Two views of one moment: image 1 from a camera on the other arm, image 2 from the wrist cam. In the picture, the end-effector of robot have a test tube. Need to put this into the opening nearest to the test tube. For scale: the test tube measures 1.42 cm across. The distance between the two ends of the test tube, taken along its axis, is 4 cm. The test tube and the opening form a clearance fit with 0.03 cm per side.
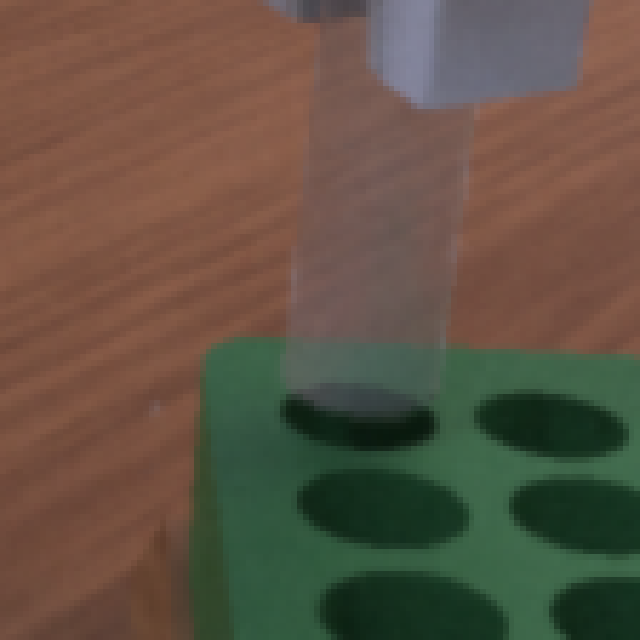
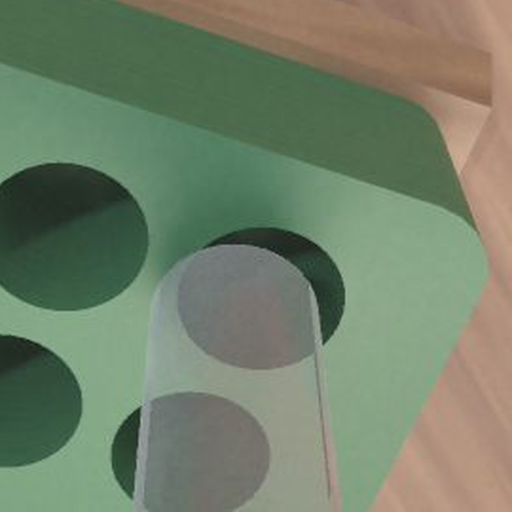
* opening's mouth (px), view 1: (359, 416)
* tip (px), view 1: (359, 390)
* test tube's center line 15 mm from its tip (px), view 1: (377, 235)
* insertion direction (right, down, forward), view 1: [-0.13, 0.93, 0.34]
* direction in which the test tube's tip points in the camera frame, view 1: [-0.13, 0.92, 0.36]
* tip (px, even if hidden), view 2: (234, 310)
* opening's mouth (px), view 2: (261, 300)
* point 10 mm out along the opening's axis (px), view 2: (266, 371)
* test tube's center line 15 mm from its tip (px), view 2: (235, 426)
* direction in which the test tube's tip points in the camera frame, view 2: [0.01, -0.36, 0.93]
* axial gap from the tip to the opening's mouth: 3.9 mm
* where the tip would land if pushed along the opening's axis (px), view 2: (233, 284)
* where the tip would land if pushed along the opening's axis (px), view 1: (355, 429)

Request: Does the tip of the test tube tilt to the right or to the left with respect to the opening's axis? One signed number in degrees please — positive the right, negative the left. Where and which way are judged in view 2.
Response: 1

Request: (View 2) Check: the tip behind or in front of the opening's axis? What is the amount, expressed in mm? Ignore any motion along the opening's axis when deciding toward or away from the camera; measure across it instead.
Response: in front, 1.8 mm

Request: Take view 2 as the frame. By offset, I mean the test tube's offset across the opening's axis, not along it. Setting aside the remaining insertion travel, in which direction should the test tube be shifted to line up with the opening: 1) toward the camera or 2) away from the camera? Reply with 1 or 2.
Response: 2
